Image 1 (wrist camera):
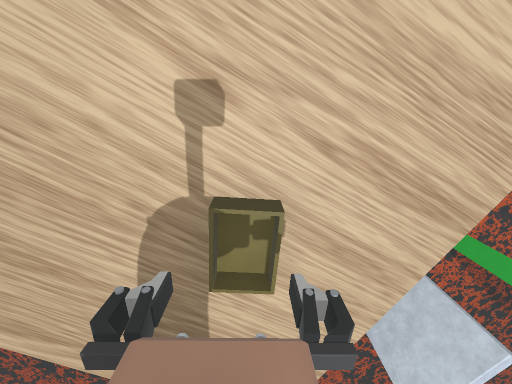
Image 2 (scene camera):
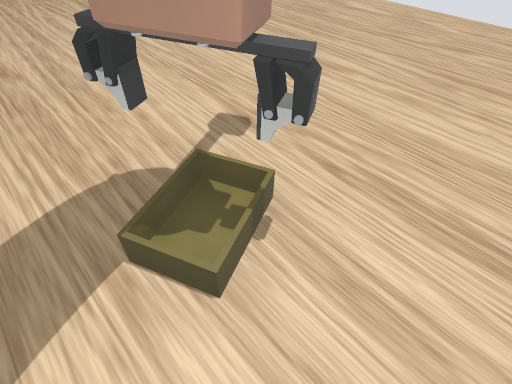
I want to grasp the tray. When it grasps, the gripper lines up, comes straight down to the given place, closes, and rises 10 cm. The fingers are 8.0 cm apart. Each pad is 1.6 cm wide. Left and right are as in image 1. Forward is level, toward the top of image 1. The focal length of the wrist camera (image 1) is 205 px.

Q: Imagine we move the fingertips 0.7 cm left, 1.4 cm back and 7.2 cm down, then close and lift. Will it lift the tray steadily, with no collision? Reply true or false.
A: false
